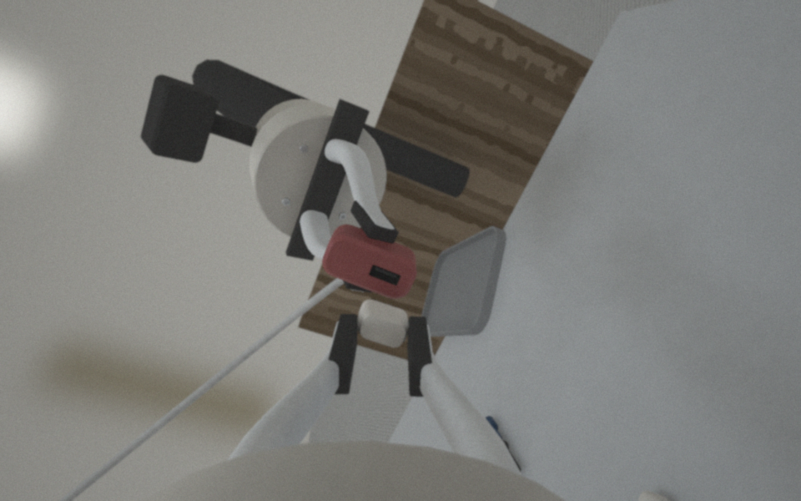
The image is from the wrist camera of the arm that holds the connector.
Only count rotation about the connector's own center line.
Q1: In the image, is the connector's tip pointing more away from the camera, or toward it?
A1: away
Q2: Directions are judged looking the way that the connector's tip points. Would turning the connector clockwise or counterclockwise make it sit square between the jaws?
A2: counterclockwise
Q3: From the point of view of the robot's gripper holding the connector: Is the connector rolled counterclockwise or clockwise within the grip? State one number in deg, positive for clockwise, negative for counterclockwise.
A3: +17
